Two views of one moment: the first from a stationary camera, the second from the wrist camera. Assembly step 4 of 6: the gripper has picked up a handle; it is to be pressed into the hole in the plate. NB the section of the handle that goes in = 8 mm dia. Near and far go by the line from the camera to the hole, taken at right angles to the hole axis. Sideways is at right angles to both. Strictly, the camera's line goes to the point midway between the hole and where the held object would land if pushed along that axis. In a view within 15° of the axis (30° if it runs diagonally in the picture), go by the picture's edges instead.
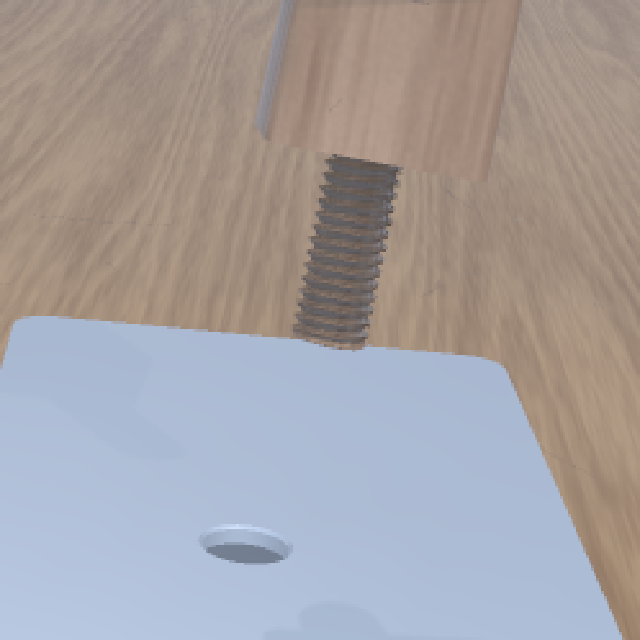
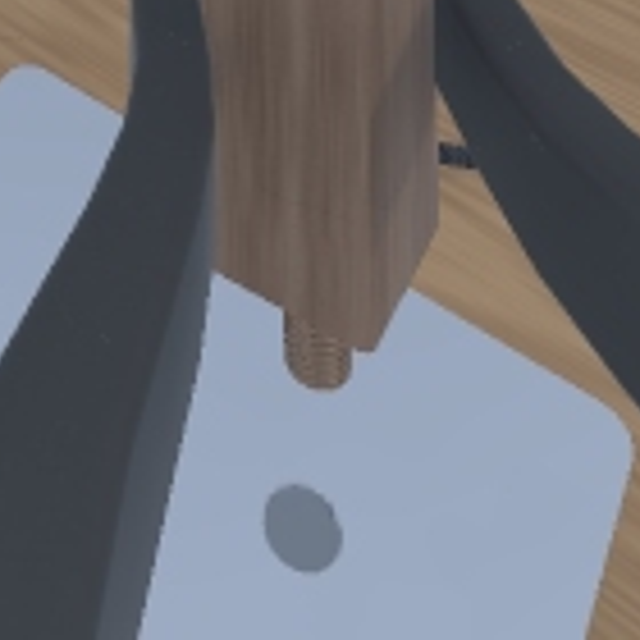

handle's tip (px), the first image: (328, 340)
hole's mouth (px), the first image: (246, 544)
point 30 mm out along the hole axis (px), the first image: (277, 263)
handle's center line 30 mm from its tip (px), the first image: (390, 36)
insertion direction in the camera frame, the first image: [-0.11, 0.90, 0.42]
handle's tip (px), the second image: (318, 362)
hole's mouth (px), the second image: (302, 525)
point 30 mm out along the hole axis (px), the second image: (319, 376)
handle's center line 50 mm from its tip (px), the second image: (317, 13)
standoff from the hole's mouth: 22 mm
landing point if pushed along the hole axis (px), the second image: (305, 468)
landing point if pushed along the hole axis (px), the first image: (303, 540)
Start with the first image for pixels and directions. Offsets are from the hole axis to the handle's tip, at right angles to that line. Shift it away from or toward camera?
Toward
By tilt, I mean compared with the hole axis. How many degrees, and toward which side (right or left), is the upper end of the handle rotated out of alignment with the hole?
4° to the right
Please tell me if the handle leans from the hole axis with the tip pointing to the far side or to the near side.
near side
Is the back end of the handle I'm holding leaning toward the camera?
No.
